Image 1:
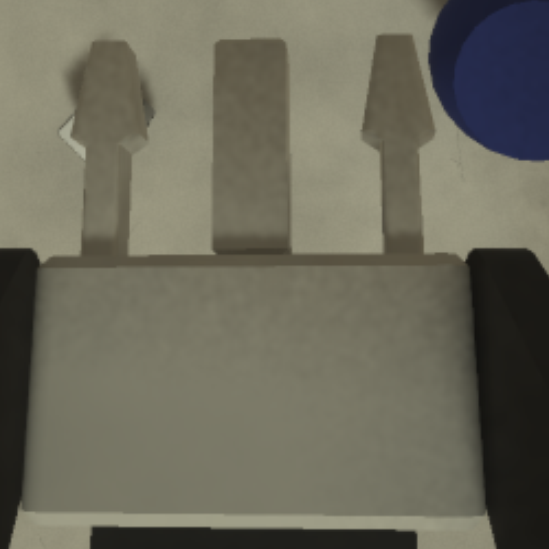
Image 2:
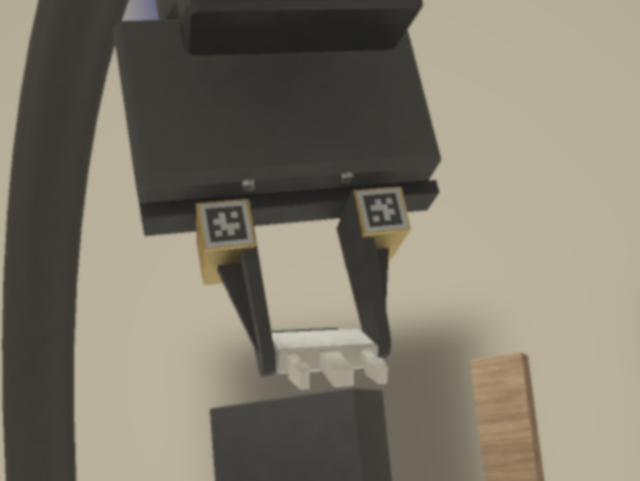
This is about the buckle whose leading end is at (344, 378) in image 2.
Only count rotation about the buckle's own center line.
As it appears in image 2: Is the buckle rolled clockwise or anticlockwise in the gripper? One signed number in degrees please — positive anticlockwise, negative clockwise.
-5
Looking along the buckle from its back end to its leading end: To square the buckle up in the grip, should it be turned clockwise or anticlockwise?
clockwise
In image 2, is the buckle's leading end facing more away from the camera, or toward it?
toward
